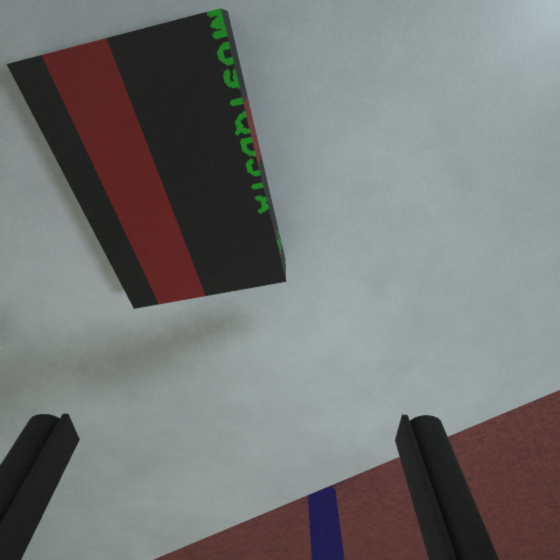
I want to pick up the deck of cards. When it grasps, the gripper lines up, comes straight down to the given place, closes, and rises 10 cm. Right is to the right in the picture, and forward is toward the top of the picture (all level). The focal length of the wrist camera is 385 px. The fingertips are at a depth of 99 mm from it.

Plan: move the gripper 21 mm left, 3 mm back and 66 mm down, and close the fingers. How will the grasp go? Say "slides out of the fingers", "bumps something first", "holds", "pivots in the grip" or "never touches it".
slides out of the fingers
